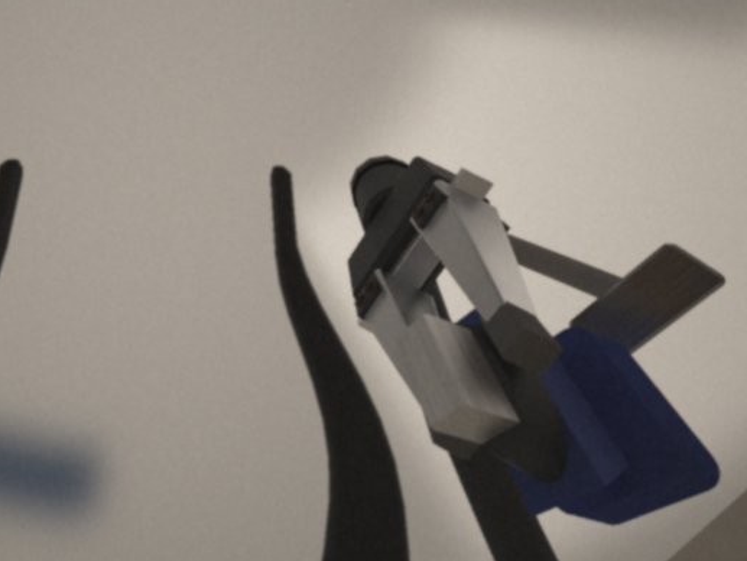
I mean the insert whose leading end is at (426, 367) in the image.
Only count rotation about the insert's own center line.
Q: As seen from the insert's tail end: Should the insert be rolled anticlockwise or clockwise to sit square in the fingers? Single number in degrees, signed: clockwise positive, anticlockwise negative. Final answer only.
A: 15.0
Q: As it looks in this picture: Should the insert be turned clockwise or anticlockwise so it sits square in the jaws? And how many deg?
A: 15.0° anticlockwise
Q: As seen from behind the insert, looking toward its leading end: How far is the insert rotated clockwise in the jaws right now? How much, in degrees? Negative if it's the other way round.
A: -15.0
